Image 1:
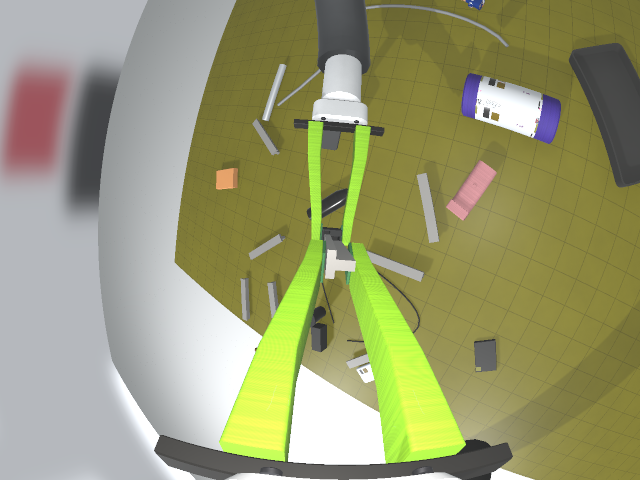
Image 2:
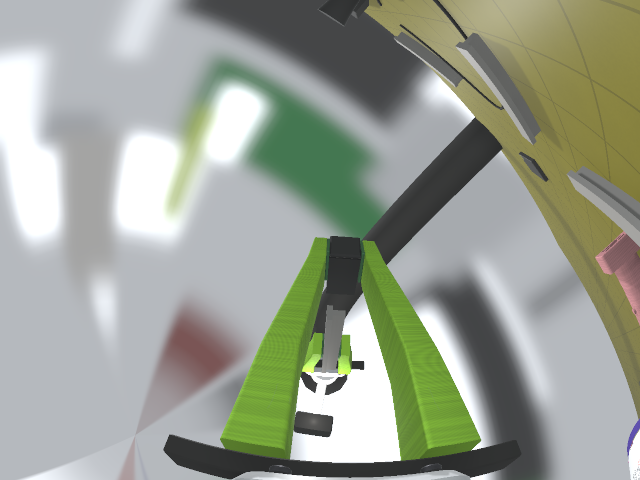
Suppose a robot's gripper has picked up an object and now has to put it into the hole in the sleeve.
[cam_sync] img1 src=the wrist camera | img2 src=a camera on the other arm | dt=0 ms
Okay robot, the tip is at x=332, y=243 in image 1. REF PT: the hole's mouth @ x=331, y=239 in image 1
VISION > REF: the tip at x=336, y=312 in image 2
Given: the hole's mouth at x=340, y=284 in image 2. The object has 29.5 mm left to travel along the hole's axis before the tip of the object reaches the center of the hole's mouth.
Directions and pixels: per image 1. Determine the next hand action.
It's lined up and straight, so slide it straight in.
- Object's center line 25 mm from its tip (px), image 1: x=334, y=247
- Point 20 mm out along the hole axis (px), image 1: x=332, y=241
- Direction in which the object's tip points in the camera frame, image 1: [-0.01, -0.09, 1.00]
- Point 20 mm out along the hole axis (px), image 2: x=337, y=304
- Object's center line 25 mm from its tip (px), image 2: x=333, y=332
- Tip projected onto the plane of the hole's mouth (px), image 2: x=339, y=284
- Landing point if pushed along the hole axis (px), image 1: x=331, y=239
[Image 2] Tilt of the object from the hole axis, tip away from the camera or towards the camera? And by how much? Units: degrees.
0°
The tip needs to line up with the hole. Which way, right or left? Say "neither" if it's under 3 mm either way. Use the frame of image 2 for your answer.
neither
